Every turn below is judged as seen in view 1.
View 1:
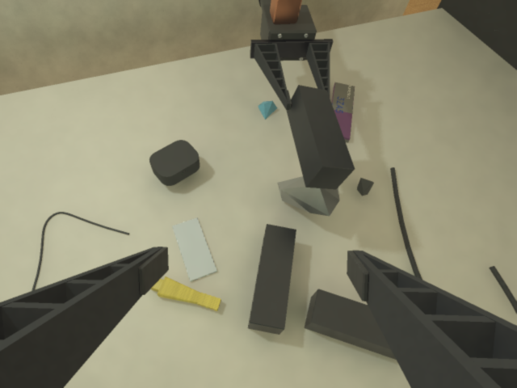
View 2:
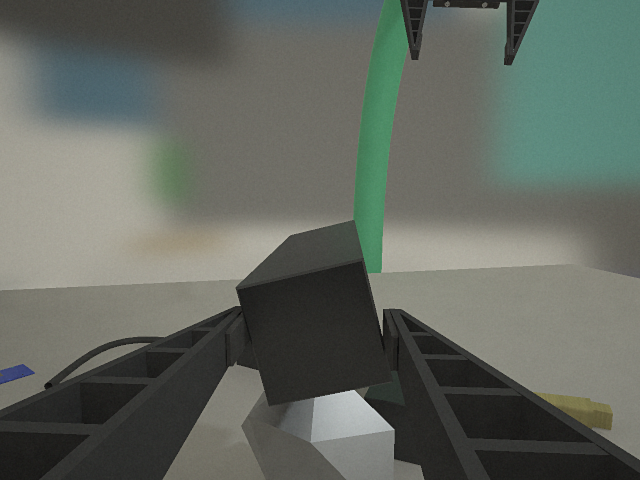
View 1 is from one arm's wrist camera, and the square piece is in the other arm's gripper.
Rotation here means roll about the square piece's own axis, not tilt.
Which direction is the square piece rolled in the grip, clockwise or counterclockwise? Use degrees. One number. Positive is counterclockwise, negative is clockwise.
-14

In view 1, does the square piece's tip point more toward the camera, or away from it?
toward

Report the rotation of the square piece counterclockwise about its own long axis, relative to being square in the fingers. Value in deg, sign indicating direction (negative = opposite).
-14
